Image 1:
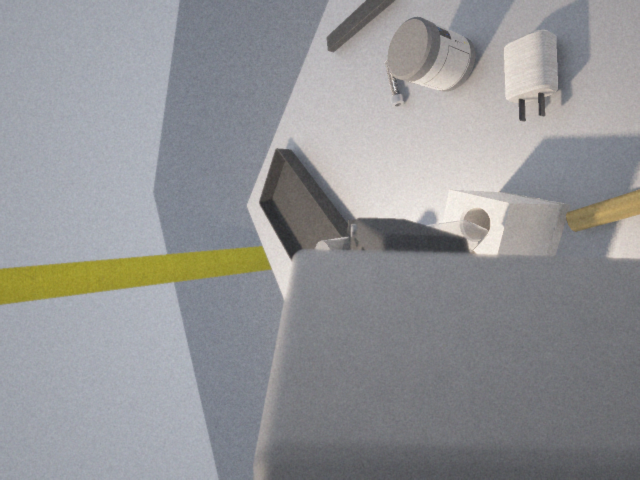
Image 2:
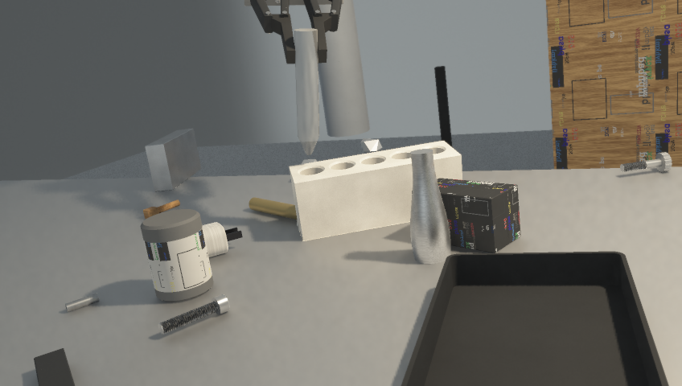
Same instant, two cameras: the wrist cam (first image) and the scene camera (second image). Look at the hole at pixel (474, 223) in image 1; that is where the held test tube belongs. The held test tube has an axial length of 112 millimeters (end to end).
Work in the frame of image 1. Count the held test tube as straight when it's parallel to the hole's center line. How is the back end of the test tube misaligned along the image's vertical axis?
Tilted down
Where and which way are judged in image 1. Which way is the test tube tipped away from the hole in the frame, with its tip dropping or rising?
rising
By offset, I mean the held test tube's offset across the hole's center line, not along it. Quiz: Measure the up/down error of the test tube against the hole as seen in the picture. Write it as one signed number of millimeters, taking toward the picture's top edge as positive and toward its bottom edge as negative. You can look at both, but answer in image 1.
-6.0 mm
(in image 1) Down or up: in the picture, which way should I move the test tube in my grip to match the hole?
up
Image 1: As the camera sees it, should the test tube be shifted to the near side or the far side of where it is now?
the far side
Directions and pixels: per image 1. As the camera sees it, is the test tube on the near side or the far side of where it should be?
the near side
